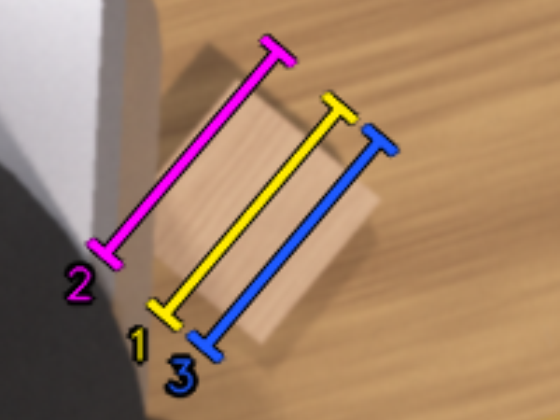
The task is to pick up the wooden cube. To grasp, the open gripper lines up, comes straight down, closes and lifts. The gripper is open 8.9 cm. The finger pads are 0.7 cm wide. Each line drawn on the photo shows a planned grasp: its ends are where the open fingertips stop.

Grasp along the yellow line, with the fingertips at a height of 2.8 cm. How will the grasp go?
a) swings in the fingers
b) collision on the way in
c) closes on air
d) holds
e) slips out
d
